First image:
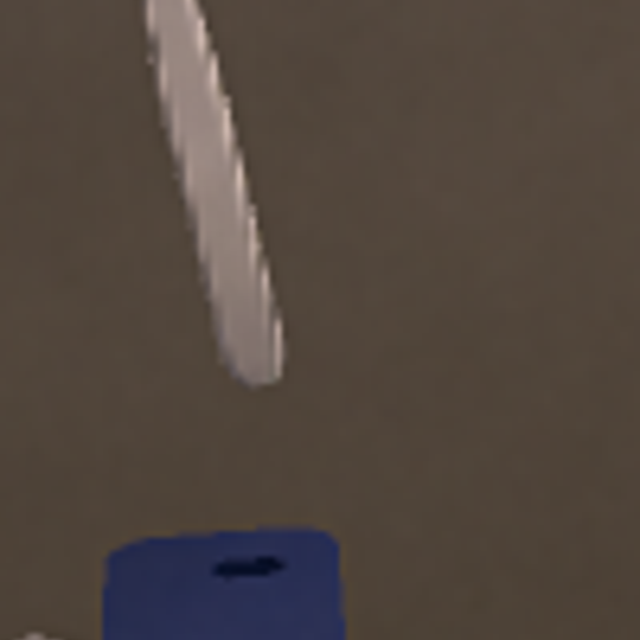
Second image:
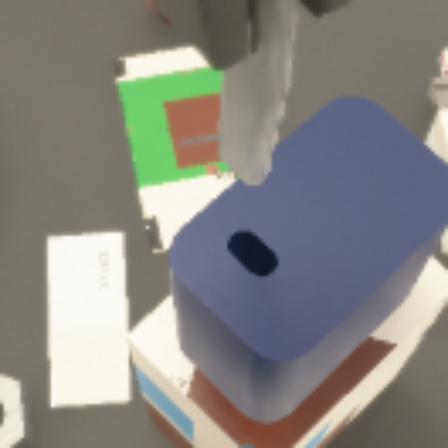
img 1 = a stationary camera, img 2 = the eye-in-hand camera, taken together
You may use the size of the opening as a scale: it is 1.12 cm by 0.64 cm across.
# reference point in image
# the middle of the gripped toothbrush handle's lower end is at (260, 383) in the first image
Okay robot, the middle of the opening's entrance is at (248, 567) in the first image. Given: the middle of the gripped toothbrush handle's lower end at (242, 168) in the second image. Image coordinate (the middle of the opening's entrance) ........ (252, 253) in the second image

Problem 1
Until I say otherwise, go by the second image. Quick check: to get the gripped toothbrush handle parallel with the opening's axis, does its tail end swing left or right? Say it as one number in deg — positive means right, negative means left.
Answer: -1

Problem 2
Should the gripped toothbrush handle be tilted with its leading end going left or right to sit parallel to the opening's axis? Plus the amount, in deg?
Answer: 1 degree right

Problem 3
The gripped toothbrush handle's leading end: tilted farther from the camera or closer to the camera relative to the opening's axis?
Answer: Farther

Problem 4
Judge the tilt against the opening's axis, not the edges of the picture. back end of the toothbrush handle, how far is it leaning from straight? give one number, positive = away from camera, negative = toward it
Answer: -12°

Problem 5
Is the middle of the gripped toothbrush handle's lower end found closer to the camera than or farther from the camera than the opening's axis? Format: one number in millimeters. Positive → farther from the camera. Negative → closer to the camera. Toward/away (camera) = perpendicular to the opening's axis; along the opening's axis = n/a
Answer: +3
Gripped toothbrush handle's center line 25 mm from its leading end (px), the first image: (221, 221)
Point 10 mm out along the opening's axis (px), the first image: (243, 507)
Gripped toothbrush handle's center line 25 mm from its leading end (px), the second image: (249, 119)
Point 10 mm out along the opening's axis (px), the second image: (255, 232)
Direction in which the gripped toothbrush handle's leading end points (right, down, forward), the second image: [-0.04, 0.00, 1.00]
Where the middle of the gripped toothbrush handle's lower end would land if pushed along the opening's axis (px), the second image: (237, 239)
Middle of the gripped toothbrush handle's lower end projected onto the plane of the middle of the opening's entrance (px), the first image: (276, 565)
